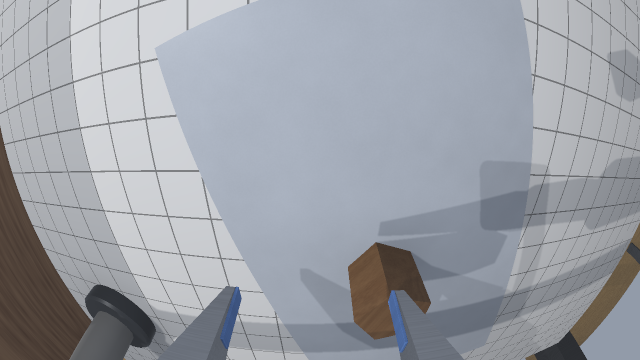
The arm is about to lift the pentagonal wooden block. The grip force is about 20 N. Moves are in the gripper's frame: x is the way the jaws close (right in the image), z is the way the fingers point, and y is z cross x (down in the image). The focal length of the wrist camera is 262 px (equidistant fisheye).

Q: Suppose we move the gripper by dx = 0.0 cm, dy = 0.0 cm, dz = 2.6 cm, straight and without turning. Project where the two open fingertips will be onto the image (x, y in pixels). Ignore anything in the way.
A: (251, 258) and (380, 261)

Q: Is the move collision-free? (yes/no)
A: no
